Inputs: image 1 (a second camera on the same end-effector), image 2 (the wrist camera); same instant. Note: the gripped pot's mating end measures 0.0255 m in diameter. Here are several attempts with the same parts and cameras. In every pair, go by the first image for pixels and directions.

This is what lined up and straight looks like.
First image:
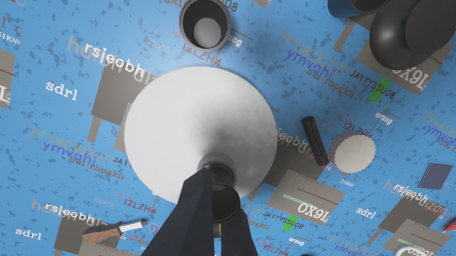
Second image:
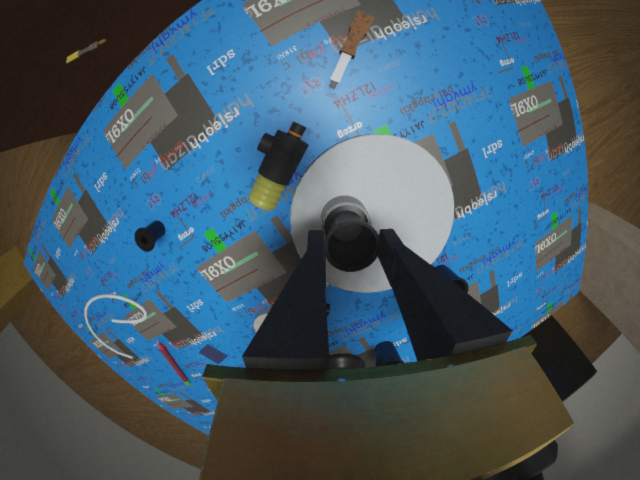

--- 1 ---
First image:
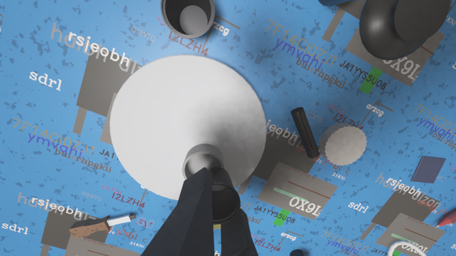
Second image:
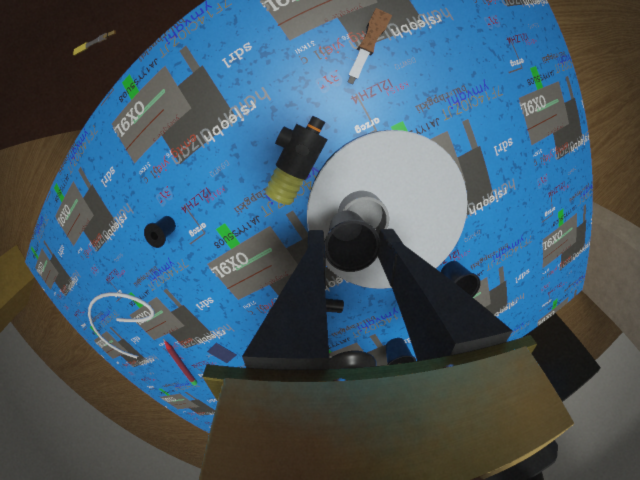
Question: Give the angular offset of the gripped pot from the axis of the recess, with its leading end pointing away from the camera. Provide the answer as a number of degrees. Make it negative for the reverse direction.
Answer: 0

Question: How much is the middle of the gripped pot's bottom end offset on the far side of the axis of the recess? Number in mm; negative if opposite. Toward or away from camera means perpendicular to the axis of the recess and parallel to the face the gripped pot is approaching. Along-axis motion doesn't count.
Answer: +8.2

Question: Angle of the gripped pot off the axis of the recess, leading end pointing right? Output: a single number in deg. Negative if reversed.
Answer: 0

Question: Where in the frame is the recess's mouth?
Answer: (203, 170)

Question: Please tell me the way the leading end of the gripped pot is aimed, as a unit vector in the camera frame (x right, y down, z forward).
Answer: [-0.06, -0.29, 0.95]

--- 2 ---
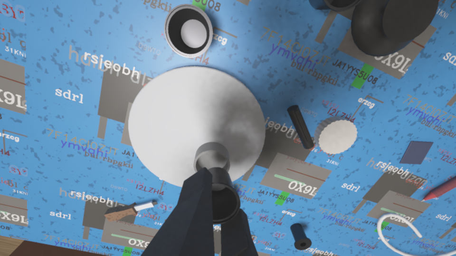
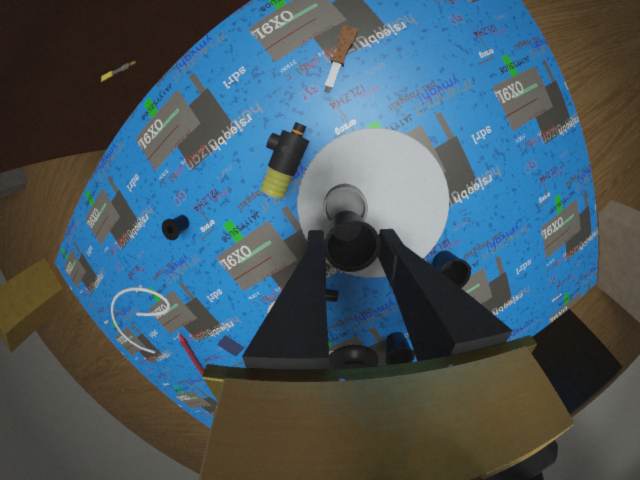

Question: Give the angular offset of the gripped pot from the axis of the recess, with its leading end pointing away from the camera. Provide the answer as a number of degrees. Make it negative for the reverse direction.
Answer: +7

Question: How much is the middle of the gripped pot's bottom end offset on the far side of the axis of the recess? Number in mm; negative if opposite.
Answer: -4.4

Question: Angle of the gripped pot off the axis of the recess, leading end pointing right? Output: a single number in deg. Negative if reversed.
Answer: 0

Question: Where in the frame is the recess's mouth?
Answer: (211, 166)

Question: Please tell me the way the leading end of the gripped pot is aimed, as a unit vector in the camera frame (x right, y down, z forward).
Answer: [-0.06, -0.29, 0.95]

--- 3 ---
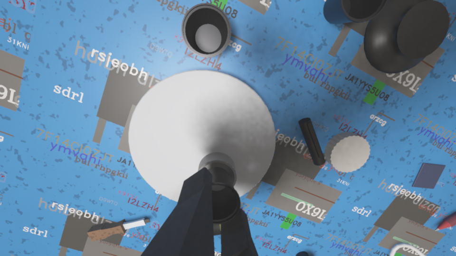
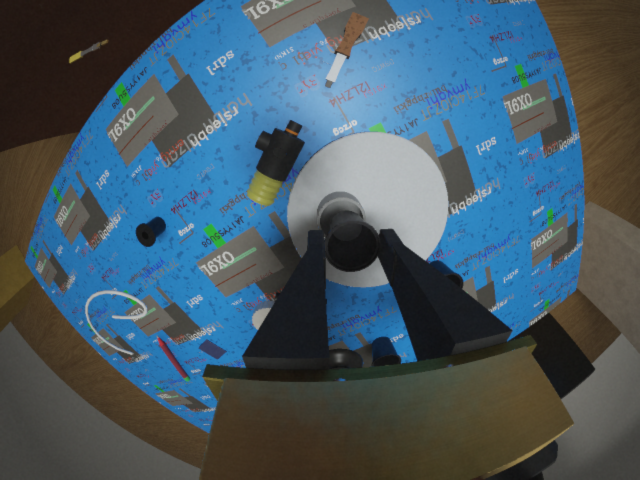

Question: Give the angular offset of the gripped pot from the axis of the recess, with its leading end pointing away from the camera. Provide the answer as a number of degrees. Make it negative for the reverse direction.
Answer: 0

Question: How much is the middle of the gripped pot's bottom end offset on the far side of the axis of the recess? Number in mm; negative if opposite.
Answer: -3.4

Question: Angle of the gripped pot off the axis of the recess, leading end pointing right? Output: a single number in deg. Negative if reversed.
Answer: 0

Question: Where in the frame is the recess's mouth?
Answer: (216, 178)

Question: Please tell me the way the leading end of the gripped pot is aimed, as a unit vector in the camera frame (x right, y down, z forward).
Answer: [-0.06, -0.30, 0.95]
